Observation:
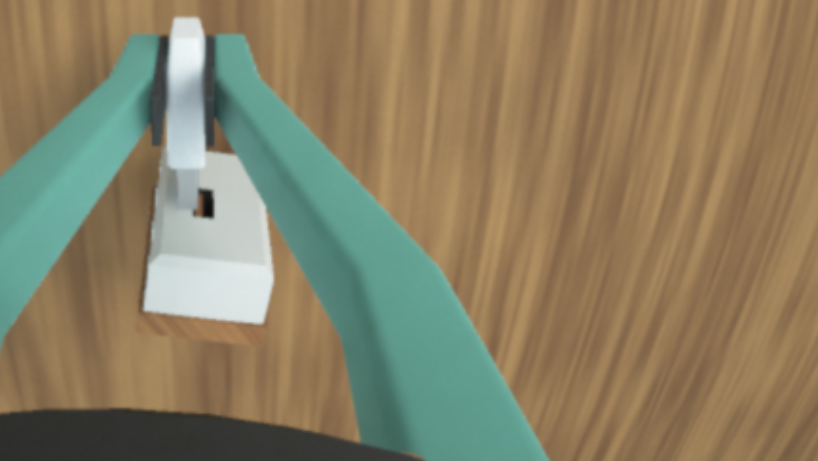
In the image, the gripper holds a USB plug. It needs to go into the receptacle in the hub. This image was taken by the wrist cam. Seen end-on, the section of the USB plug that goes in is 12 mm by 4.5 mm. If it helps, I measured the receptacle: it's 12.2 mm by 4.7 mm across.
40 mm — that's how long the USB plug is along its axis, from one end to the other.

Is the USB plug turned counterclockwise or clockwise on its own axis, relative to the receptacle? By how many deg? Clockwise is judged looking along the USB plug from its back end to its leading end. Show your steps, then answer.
Across its leading end, its midline runs from (178, 195) to (198, 195)
Matched to the receptacle, that would run from (178, 195) to (198, 195)
So it's rolled about 0°
So: 0°

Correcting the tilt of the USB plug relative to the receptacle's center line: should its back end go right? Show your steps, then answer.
Leading end at (188, 195)
30 mm back along its center line: (186, 71)
If it were straight, that would be at (207, 73)
The difference has a component of 21.4 px left
At about 4.84 px/mm, that's 21.4 / 4.84 = 4.4 mm
Its back end leans asin(4.4 / 30) = 8° that way, so its leading end points right
So: Yes

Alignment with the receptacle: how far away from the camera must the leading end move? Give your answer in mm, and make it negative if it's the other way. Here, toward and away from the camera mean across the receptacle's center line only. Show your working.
Leading end at (188, 195), receptacle at (203, 202)
Gap along the axis ≈ 0.5 mm
Pushed straight in, it lands at (187, 197)
Its miss has a component of 2.8 px away from the camera
Scale that way ≈ 2.36 px/mm
Offset = 2.8 / 2.36 = 1.2 mm
So: -1.2

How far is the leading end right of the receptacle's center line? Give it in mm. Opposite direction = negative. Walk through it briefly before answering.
Leading end at (188, 195), receptacle at (203, 202)
Gap along the axis ≈ 0.5 mm
Pushed straight in, it lands at (187, 197)
Its miss has a component of 16.2 px left
Scale that way ≈ 4.5 px/mm
Offset = 16.2 / 4.5 = 3.6 mm
So: -3.6

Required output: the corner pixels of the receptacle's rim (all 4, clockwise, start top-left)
(193, 187), (213, 189), (214, 219), (192, 216)

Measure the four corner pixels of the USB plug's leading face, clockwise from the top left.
(179, 182), (198, 182), (198, 210), (177, 210)

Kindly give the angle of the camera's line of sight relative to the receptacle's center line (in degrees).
58
